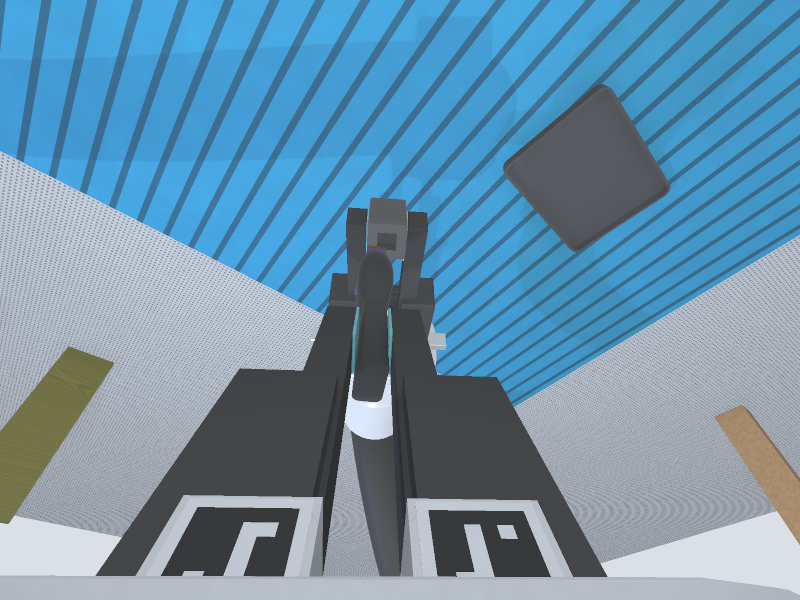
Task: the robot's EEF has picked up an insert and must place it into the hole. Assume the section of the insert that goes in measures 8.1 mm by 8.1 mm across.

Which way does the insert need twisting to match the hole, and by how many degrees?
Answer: Counterclockwise, 6°

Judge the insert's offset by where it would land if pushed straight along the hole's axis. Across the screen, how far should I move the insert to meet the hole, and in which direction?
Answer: 4.7 mm to the right

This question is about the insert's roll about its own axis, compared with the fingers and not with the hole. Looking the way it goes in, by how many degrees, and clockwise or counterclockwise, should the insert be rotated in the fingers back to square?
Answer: It should be rotated 6° counterclockwise back to square.

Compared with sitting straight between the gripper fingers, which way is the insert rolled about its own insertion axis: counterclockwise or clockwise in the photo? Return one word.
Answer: clockwise

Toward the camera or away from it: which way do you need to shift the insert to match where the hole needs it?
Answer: Away
